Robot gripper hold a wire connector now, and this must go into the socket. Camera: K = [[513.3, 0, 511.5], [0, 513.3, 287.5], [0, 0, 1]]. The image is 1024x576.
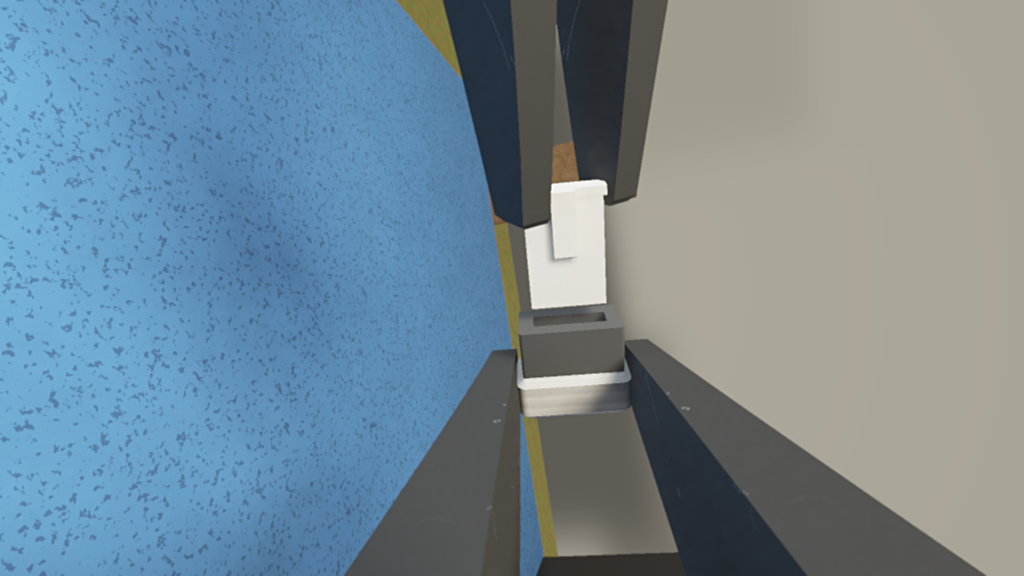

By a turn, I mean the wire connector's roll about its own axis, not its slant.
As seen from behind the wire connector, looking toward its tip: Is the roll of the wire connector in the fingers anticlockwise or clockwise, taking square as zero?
Clockwise
